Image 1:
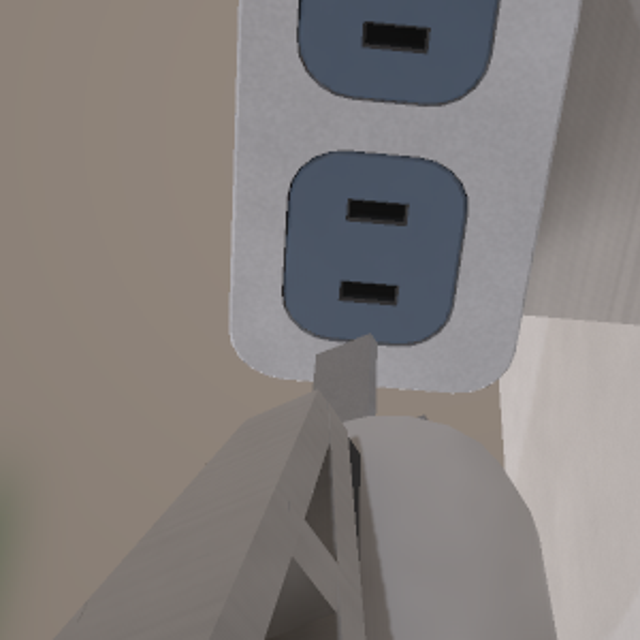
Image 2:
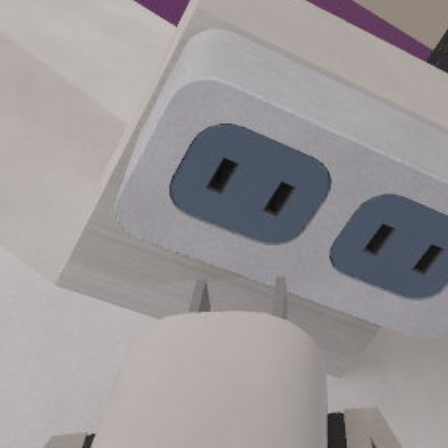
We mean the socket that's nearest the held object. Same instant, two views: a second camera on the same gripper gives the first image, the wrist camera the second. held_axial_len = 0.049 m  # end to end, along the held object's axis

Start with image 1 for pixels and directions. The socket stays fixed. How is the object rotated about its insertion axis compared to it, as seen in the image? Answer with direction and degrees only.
counterclockwise 32.3 degrees
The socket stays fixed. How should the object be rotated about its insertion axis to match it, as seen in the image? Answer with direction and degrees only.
clockwise 32.3 degrees
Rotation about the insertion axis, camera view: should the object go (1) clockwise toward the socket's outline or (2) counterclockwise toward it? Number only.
1
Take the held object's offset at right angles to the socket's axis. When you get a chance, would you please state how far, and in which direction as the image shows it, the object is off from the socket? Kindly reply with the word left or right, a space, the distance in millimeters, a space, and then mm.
right 1.0 mm
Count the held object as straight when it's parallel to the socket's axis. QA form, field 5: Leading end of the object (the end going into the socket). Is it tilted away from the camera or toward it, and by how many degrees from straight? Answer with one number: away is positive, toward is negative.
-4.8°
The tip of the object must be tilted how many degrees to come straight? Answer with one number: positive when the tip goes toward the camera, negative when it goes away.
-4.8°
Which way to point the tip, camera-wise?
Away from the camera.
